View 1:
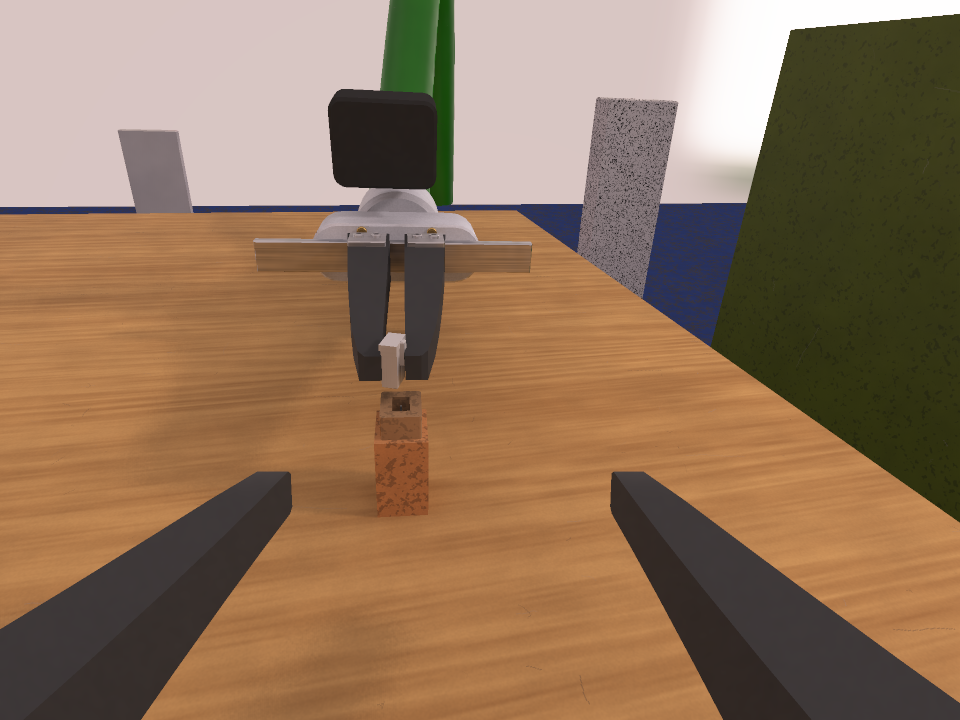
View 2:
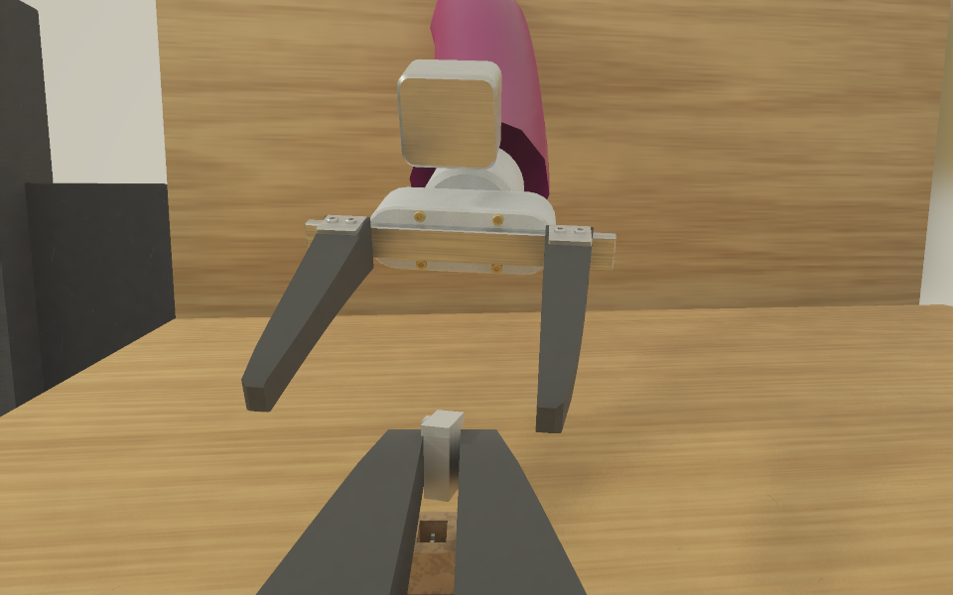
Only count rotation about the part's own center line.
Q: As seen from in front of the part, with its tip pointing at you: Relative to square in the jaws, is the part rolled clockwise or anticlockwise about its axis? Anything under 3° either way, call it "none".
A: anticlockwise

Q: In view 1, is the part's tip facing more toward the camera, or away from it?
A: away
